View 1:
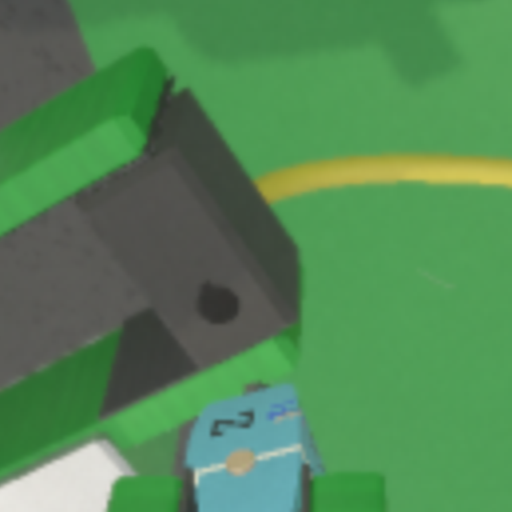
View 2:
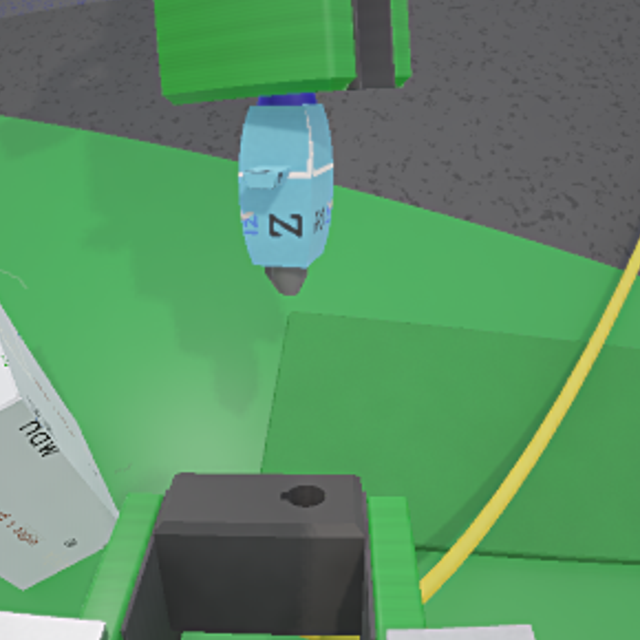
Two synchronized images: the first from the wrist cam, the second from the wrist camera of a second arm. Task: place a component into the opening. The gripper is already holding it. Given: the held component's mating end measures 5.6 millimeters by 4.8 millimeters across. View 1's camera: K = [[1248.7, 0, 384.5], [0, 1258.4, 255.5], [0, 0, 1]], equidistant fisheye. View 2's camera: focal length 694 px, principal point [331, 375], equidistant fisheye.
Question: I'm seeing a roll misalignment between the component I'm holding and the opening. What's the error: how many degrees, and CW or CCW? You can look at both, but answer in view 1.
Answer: 14° CW
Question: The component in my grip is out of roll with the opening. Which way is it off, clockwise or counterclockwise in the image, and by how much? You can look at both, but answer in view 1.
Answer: Clockwise, by 14°.
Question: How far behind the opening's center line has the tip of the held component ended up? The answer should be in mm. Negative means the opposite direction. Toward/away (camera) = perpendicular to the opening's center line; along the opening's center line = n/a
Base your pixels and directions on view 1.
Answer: -6.5
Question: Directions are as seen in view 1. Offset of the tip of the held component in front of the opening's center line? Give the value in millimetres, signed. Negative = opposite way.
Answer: 6.5
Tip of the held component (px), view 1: [261, 391]
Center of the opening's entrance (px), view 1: [218, 305]
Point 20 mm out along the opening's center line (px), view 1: [208, 402]
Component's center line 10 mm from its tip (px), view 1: [259, 453]
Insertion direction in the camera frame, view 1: [-0.06, -0.49, 0.87]
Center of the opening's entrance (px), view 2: [306, 495]
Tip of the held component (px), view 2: [290, 293]
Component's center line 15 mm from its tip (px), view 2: [288, 181]
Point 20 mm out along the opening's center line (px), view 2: [303, 361]
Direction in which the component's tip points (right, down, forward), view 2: [0.00, 0.91, 0.41]
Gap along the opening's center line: 26.3 mm
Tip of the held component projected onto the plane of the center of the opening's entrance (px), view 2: [294, 464]
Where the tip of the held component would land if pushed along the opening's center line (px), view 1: [267, 262]
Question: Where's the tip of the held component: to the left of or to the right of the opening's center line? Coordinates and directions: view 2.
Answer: Left
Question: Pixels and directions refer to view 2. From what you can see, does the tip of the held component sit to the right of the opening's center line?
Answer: No
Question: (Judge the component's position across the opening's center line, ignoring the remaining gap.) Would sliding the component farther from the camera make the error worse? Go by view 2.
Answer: Yes
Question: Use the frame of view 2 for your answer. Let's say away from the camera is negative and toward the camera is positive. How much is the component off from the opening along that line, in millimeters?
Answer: -8.4 mm
